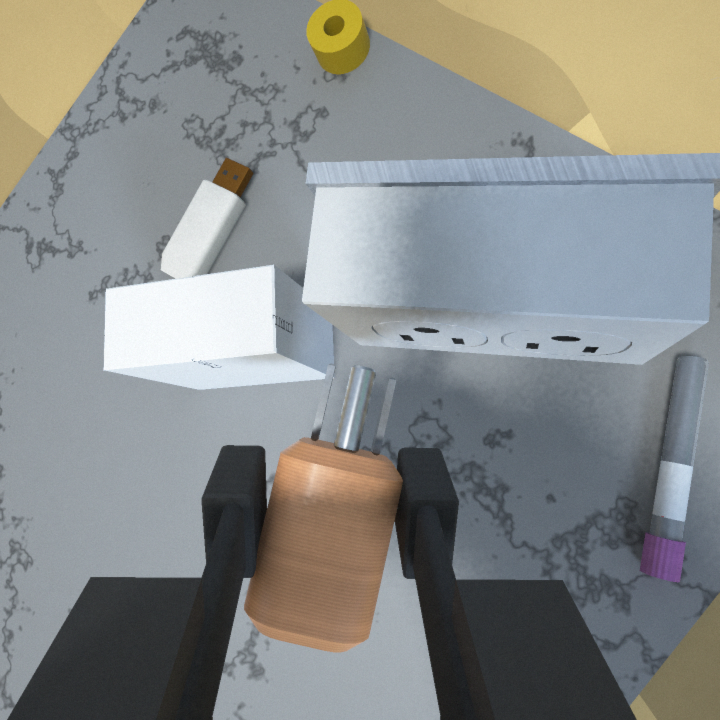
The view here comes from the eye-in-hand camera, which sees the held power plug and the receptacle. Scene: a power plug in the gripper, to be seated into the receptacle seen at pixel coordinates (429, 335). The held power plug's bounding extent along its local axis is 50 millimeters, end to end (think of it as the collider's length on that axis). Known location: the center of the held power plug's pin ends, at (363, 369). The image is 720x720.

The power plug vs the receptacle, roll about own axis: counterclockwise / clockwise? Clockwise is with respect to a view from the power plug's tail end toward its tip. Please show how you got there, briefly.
Across its tip, its midline runs from (328, 361) to (397, 377)
Matched to the receptacle, that would run from (329, 363) to (397, 376)
So it's rolled about 17° clockwise
Answer: Clockwise
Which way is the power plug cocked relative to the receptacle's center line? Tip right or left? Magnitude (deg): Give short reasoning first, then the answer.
Tip at (363, 369)
30 mm back along its center line: (328, 520)
If it were straight, that would be at (345, 523)
The difference has a component of 17.7 px left
At about 5.16 px/mm, that's 17.7 / 5.16 = 3.4 mm
Its tail end leans asin(3.4 / 30) = 7° that way, so its tip points right
Answer: 7° right
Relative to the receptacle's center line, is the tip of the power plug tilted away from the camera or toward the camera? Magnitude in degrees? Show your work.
If it were straight, the power plug would be seen about 83° from end-on
It's seen about 85° from end-on
Its tail end leans 85 - 83 = 2° away from the camera, so its tip points toward the camera
Answer: 2° toward
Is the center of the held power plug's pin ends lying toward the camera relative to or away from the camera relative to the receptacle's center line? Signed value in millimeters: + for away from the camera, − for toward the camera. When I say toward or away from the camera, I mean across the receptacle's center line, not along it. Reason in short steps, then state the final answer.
Tip at (363, 369), receptacle at (429, 335)
Gap along the axis ≈ 12.5 mm
Pushed straight in, it lands at (370, 308)
Its miss has a component of 21.0 px toward the camera
Scale that way ≈ 0.93 px/mm
Offset = 21.0 / 0.93 = 22.6 mm
Answer: -22.6
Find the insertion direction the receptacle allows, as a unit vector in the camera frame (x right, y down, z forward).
[0.11, -0.99, 0.12]
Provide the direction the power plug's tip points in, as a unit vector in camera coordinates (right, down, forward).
[0.22, -0.97, 0.09]
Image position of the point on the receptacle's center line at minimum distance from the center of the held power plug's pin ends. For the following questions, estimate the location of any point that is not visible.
(424, 387)
